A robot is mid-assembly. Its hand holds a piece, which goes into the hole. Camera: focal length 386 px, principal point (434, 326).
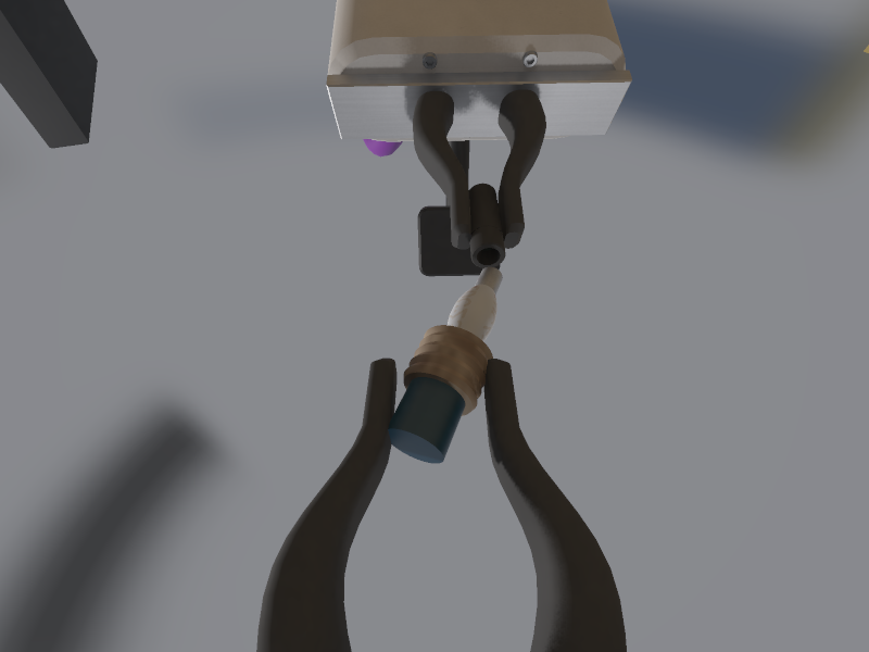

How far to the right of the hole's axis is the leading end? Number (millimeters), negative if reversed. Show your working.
Leading end at (492, 275), hole at (488, 256)
Gap along the axis ≈ 4.9 mm
Pushed straight in, it lands at (490, 264)
Its miss has a component of 1.6 px to the right
Scale that way ≈ 3.29 px/mm
Offset = 1.6 / 3.29 = 0.5 mm
So: 0.5
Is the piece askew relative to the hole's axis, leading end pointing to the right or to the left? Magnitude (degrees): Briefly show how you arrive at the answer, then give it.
Leading end at (492, 275)
50 mm back along its center line: (427, 416)
If it were straight, that would be at (510, 433)
The difference has a component of 80.2 px to the left
At about 4.4 px/mm, that's 80.2 / 4.4 = 18.2 mm
Its back end leans asin(18.2 / 50) = 21° that way, so its leading end points to the right
So: right, 21°
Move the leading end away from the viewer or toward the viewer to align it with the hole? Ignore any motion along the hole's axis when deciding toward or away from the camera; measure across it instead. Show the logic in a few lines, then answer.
Leading end at (492, 275), hole at (488, 256)
Gap along the axis ≈ 4.9 mm
Pushed straight in, it lands at (490, 264)
Its miss has a component of 7.6 px away from the viewer
Scale that way ≈ 2.4 px/mm
Offset = 7.6 / 2.4 = 3.2 mm
So: toward
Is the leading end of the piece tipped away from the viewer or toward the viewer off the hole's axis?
away
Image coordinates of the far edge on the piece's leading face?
(492, 283)
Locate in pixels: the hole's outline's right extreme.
(500, 255)
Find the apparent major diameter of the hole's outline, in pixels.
23 px
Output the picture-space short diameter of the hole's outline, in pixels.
17 px
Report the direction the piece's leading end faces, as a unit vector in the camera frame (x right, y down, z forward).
[0.38, -0.72, 0.58]
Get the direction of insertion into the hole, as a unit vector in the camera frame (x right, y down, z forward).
[0.01, -0.79, 0.61]
